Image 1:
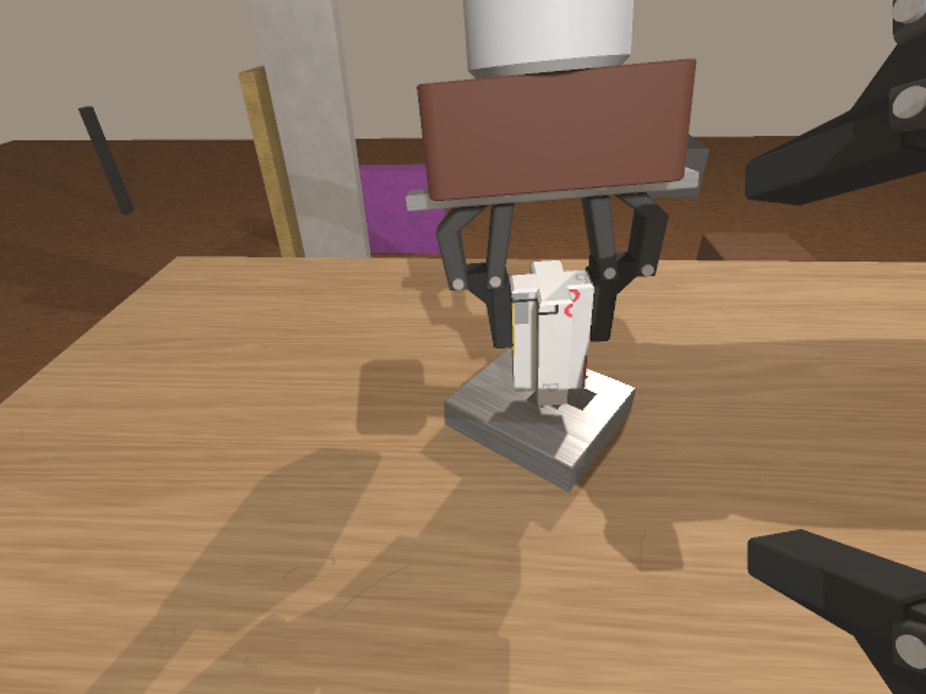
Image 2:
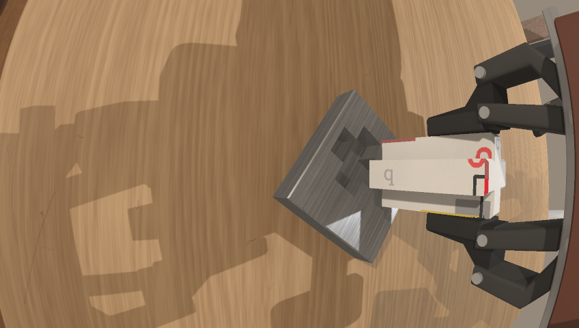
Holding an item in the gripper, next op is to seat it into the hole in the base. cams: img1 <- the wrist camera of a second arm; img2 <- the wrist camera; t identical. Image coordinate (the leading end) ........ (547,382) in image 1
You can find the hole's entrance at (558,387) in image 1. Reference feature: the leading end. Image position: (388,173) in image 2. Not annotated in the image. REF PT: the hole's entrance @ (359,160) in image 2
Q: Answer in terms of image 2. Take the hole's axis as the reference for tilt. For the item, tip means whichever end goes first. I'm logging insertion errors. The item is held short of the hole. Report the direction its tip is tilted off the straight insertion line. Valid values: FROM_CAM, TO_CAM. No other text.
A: TO_CAM

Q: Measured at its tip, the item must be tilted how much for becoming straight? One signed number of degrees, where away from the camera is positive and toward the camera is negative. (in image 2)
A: +4°

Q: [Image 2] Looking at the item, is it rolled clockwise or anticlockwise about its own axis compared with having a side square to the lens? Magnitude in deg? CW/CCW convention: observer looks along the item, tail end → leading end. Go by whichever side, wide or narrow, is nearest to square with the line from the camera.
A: anticlockwise, 3°

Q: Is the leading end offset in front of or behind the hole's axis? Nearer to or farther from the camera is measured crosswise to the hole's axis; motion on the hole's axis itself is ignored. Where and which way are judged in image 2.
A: behind

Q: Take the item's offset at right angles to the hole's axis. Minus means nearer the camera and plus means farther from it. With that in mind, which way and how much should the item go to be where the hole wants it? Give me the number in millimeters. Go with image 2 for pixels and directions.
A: -9.1 mm

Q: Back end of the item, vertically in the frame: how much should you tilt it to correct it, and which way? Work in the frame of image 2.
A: 4°, up

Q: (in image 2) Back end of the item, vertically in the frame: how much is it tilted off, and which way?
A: 4°, down
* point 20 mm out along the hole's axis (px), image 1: (561,356)
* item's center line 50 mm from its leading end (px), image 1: (550,296)
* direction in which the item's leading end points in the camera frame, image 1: [0.08, 0.77, 0.63]
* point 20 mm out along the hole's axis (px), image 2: (387,157)
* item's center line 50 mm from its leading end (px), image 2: (479,175)
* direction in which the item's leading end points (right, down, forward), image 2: [-0.54, 0.00, 0.84]
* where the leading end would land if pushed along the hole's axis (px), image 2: (372,173)
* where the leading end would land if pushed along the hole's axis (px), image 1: (545,400)
